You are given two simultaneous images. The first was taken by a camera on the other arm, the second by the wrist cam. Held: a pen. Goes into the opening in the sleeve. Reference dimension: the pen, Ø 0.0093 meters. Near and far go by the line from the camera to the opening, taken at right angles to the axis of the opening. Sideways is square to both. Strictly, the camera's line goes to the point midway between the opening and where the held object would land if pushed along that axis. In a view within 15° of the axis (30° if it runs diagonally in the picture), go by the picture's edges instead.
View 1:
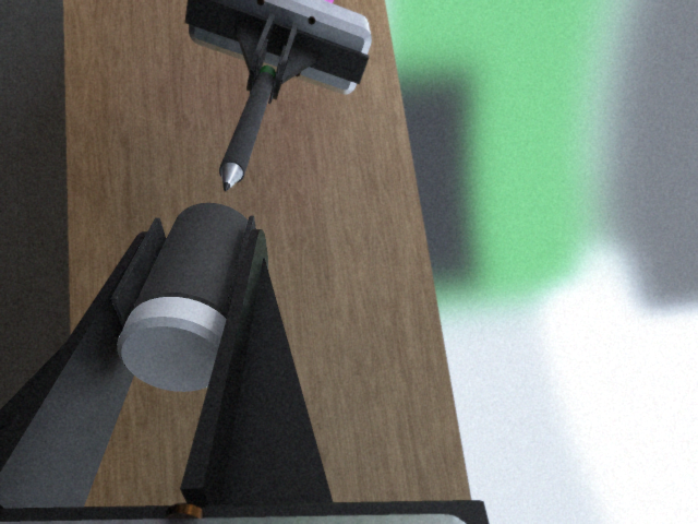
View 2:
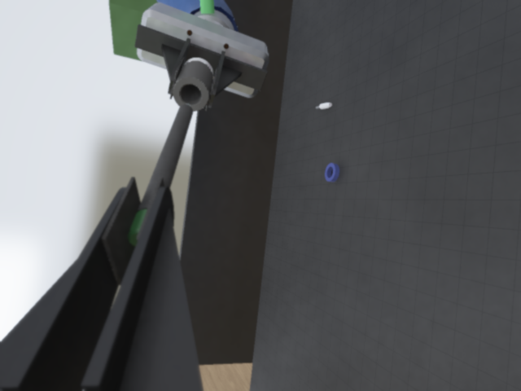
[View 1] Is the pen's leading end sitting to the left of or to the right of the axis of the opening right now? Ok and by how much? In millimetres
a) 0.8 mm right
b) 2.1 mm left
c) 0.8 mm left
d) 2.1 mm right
b
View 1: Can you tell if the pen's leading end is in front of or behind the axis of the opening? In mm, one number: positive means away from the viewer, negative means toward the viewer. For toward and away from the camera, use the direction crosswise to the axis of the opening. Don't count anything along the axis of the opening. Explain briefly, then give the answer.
View 1: leading end at (225, 190), opening at (215, 237)
View 2: leading end at (188, 103), opening at (190, 94)
Let g be the gap along the axis, d the offset away from view 1's camera, and s the offset to the right in view 1
s ≈ -2.1 mm
In view 1 it looks 16.6 mm out along the axis: 0.61 g - 0.79 d - 0.01 s = 16.6
In view 2 it looks 5.7 mm out along the axis: 0.38 g + 0.81 d + 0.45 s = 5.7
Solving: g = 23.5 mm, d = -2.8 mm
So: -2.8
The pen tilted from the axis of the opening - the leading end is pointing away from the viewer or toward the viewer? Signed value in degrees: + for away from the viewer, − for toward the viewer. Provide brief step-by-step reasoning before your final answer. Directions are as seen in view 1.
Leading end at (225, 190)
50 mm back along its center line: (246, 131)
If it were straight, that would be at (246, 132)
The difference has a component of 1.1 px toward the viewer
At about 2.15 px/mm, that's 1.1 / 2.15 = 0.5 mm
Its rear end leans asin(0.5 / 50) = 1° that way, so its leading end points away from the viewer
So: 1
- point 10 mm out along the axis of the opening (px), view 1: (221, 220)
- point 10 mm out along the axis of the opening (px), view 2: (188, 100)
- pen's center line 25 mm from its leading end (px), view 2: (183, 119)
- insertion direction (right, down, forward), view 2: [-0.02, -0.60, 0.80]
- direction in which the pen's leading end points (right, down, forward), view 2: [-0.02, -0.59, 0.81]
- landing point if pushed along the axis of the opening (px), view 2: (192, 90)
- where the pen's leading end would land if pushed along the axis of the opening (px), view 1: (211, 228)
